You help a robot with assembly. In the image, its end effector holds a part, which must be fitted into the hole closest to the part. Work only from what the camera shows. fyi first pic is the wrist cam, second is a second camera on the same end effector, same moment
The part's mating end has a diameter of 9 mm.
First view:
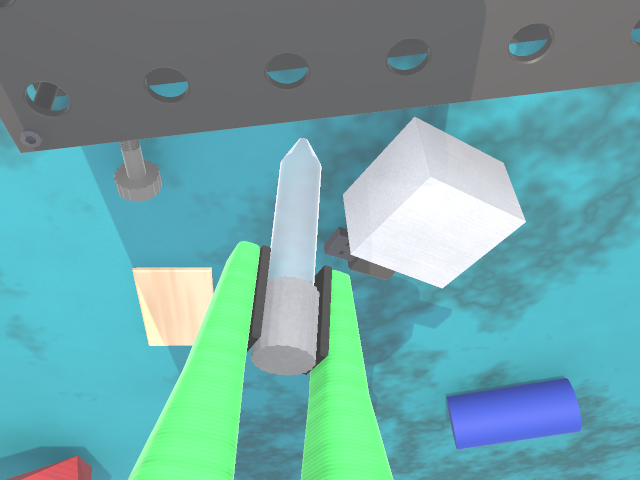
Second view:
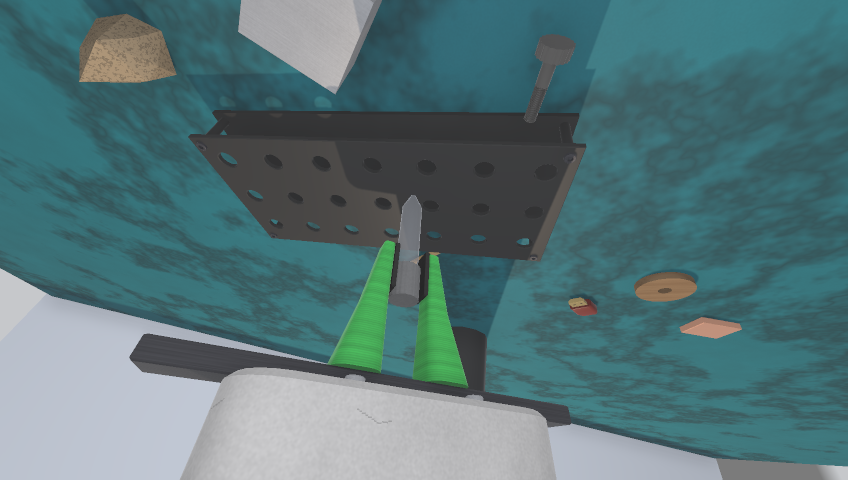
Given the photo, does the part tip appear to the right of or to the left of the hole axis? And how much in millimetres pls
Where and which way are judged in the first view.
right, 2 mm

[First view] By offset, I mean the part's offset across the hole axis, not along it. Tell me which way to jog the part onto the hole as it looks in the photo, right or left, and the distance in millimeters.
Left, 2 millimeters

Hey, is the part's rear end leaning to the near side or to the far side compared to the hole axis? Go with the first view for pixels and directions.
far side

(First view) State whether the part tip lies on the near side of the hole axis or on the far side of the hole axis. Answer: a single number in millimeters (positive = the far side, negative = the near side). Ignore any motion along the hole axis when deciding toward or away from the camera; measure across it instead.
2

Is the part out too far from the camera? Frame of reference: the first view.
Yes

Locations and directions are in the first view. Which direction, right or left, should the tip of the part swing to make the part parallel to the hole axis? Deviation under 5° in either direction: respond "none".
left

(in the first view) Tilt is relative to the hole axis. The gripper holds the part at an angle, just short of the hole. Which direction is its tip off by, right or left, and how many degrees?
Right, 7 degrees
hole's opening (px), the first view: (287, 72)
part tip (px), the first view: (303, 141)
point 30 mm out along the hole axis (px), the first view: (292, 154)
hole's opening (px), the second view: (426, 168)
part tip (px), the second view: (413, 196)
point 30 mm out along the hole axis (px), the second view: (416, 211)
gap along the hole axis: 23 mm
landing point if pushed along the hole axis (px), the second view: (421, 164)
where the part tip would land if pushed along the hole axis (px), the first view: (298, 80)
